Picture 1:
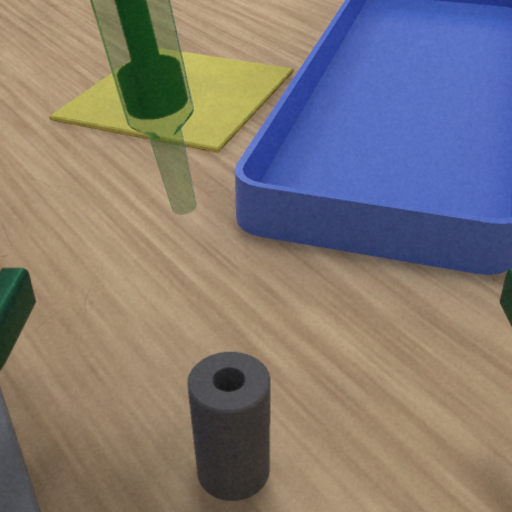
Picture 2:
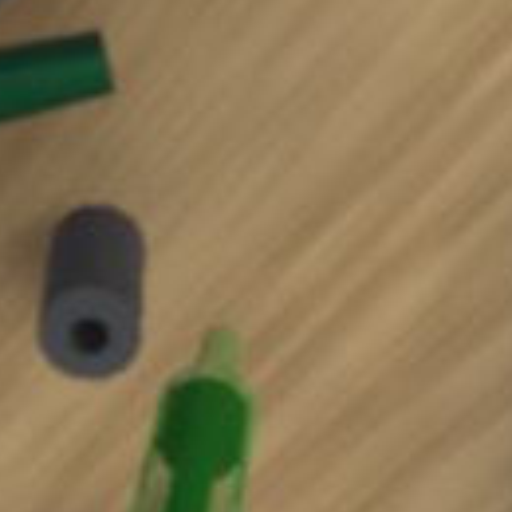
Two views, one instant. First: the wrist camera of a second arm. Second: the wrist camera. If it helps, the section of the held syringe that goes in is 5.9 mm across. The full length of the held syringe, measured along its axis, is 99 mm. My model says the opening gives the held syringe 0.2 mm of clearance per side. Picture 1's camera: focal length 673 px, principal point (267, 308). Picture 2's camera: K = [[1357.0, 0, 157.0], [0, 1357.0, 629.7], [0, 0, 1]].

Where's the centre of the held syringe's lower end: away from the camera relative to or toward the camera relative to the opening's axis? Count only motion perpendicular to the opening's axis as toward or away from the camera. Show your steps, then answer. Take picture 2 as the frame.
Picture 2: tip at (221, 340), opening at (89, 336)
Picture 1: tip at (184, 206), opening at (228, 379)
Let g be the gap along the axis, d the offset away from picture 2's camera, and s the offset to the right in picture 2
s ≈ 18.7 mm
In picture 2 it looks -1.4 mm out along the axis: 0.5 g + 0.86 d - 0.08 s = -1.4
In picture 1 it looks 33.4 mm out along the axis: 0.68 g - 0.25 d + 0.68 s = 33.4
Solving: g = 25.1 mm, d = -14.5 mm
So: Toward
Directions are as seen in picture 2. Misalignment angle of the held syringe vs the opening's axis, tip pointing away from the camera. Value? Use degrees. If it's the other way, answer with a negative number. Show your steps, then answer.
If it were straight, the held syringe would be seen about 30° from end-on
It's seen about 24° from end-on
Its tail end leans 30 - 24 = 6° toward the camera, so its tip points away from the camera
So: +6
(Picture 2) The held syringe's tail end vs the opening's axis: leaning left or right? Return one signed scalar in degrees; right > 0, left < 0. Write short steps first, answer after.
Tip at (221, 340)
30 mm back along its center line: (199, 450)
If it were straight, that would be at (227, 474)
The difference has a component of 30.1 px left
At about 8.76 px/mm, that's 30.1 / 8.76 = 3.4 mm
Its tail end leans asin(3.4 / 30) = 7° that way, so its tip points right
So: -7
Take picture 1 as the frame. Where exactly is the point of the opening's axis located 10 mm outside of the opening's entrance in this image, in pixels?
(227, 341)
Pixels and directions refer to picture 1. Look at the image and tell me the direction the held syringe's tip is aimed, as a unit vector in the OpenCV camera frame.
[0.12, 0.69, 0.71]
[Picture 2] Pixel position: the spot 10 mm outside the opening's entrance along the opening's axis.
(85, 371)
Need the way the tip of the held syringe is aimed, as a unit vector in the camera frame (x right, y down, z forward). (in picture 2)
[0.12, -0.59, 0.80]
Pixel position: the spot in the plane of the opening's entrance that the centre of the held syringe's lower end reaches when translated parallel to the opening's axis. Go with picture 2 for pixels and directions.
(217, 253)
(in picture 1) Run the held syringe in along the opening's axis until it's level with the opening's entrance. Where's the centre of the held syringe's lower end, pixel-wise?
(193, 305)
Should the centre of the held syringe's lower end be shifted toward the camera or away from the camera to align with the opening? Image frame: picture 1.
Toward
